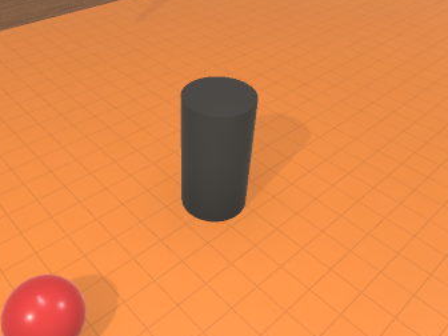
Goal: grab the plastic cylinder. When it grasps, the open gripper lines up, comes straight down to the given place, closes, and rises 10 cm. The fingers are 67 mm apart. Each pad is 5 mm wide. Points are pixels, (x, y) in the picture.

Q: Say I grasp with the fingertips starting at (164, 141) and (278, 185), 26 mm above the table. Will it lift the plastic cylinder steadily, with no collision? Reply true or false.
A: true
